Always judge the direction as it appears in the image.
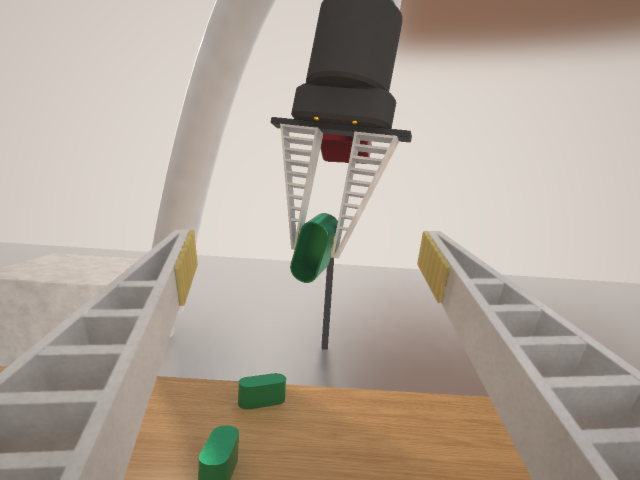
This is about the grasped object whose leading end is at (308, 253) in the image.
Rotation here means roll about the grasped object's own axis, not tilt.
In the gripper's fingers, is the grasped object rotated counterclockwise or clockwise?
clockwise
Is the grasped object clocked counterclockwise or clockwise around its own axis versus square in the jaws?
clockwise
